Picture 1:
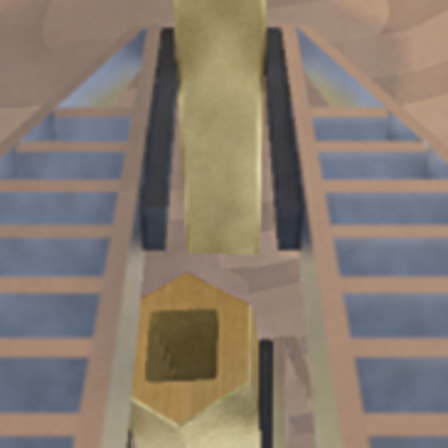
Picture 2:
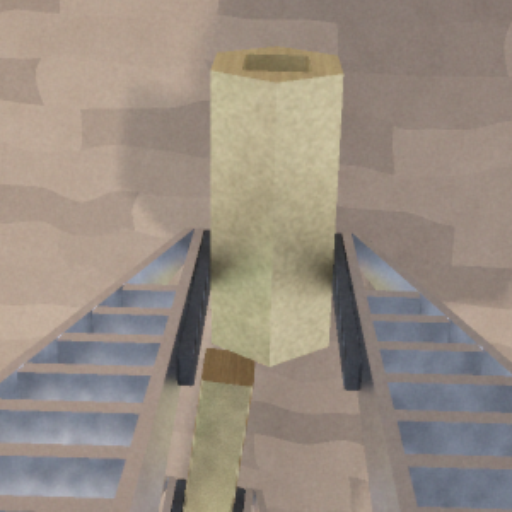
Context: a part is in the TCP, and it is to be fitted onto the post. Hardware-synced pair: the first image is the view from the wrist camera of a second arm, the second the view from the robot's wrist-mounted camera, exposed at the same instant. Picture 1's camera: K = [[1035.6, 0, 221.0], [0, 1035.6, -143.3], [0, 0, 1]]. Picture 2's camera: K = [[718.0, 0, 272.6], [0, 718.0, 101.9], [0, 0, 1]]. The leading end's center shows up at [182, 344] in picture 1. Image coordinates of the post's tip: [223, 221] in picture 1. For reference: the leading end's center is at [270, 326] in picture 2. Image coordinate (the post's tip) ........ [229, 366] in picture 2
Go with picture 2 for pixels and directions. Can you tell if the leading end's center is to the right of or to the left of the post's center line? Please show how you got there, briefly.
Leading end at [270, 326], post at [229, 366]
Gap along the axis ≈ 15.9 mm
Pushed straight on, it lands at [257, 404]
Its miss has a component of 33.7 px right
Scale that way ≈ 5.6 px/mm
Offset = 33.7 / 5.6 = 6.0 mm
Answer: right

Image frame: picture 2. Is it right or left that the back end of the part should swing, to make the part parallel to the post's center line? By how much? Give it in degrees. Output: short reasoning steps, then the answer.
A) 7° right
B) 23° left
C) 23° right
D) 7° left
Leading end at [270, 326]
30 mm back along its center line: [274, 158]
If it were straight, that would be at [298, 159]
The difference has a component of 23.7 px left
At about 6.5 px/mm, that's 23.7 / 6.5 = 3.6 mm
Its back end leans asin(3.6 / 30) = 7° that way, so its leading end points right
Answer: A

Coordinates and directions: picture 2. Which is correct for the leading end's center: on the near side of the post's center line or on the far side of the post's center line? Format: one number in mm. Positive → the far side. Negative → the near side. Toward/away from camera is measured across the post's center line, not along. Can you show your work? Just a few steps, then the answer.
Picture 2: leading end at [270, 326], post at [229, 366]
Picture 1: leading end at [182, 344], post at [223, 221]
Let g be the gap along the axis, d the offset away from picture 2's camera, and s the offset to the right in picture 2
s ≈ 6.0 mm
In picture 2 it looks 7.2 mm out along the axis: 0.79 g + 0.61 d - 0.02 s = 7.2
In picture 1 it looks 15.9 mm out along the axis: 0.52 g - 0.85 d + 0.02 s = 15.9
Solving: g = 16.0 mm, d = -8.8 mm
Answer: -8.8

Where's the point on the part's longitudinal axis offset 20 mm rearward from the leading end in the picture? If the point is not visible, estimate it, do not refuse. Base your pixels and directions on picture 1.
[203, 409]

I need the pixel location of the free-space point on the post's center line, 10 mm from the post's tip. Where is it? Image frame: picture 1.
[224, 260]

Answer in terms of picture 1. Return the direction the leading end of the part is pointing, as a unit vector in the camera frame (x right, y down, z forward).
[-0.13, -0.77, -0.62]

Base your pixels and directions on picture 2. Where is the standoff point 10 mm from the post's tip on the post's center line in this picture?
[236, 320]

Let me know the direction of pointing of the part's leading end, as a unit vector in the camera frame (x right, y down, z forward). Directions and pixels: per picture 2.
[-0.02, 0.95, 0.30]

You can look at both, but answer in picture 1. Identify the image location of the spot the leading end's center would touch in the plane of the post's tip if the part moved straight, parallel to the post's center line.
[178, 284]

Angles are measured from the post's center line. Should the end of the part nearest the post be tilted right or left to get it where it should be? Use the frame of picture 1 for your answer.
right

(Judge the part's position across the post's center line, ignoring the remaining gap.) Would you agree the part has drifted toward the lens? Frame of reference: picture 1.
Yes

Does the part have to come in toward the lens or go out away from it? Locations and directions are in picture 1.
out
